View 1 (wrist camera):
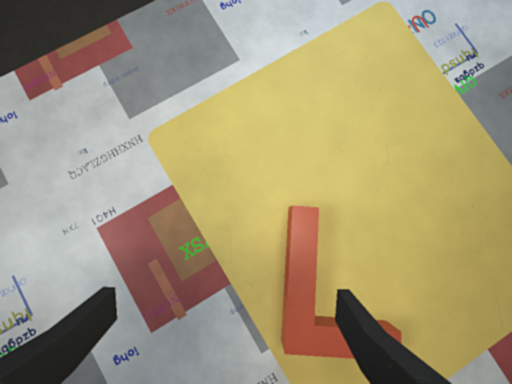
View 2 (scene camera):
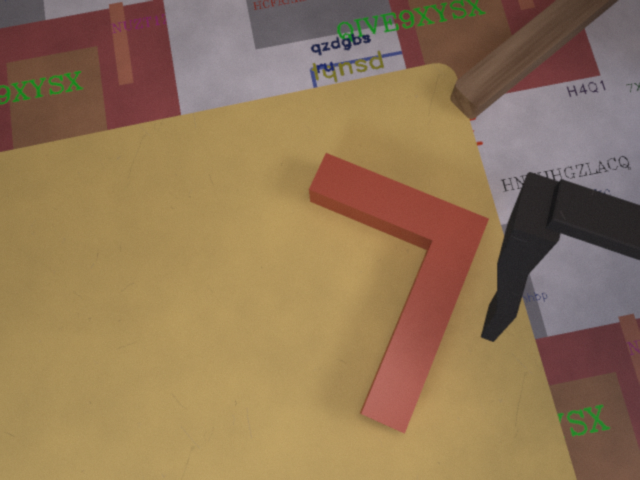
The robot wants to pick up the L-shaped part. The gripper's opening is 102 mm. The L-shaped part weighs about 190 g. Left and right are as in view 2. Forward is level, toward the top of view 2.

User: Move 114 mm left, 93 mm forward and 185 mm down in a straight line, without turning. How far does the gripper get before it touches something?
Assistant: About 189 mm
